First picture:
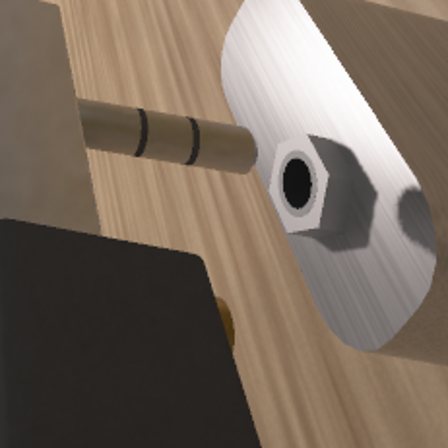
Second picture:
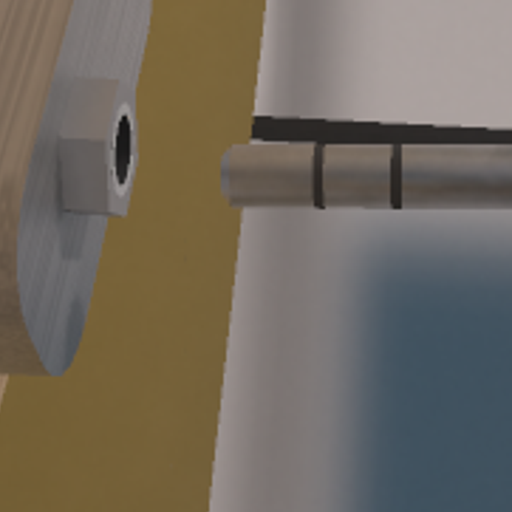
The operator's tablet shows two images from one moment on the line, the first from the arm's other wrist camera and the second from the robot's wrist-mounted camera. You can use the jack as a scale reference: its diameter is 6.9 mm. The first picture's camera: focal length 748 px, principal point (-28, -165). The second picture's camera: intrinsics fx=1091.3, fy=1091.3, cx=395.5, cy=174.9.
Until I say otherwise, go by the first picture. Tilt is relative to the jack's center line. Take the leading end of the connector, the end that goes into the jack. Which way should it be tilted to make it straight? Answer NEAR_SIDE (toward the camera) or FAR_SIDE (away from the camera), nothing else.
FAR_SIDE

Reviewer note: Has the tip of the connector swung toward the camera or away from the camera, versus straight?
The tip has swung 3° toward the camera.

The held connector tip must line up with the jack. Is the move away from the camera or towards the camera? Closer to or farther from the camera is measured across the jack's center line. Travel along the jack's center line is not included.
away

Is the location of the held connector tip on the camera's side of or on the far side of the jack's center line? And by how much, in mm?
2.4 mm to the camera's side

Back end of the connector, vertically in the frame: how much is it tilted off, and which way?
2°, down

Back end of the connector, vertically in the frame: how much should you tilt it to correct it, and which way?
2°, up
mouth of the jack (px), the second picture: (122, 149)

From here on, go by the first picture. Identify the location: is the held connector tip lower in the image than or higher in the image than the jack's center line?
higher

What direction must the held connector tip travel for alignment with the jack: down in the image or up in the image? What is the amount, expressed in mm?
2.8 mm down
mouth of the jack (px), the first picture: (297, 183)
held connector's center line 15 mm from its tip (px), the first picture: (149, 134)
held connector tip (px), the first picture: (249, 151)
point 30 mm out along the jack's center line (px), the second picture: (435, 166)
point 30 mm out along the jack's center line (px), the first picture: (104, 142)
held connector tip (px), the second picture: (224, 175)
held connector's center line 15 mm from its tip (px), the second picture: (376, 176)
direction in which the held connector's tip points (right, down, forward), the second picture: [-1.00, 0.00, 0.02]
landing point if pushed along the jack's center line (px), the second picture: (129, 171)
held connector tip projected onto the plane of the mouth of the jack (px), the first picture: (308, 164)

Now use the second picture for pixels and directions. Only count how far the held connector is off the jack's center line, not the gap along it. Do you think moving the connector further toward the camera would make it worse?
No
